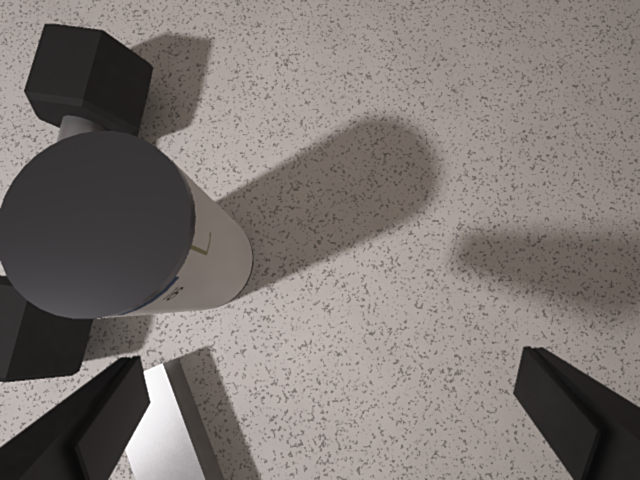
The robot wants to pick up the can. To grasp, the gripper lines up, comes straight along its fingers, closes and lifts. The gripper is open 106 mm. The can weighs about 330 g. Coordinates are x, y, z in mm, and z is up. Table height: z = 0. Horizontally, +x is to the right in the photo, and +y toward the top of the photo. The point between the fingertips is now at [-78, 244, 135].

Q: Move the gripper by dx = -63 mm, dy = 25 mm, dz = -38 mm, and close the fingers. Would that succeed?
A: No
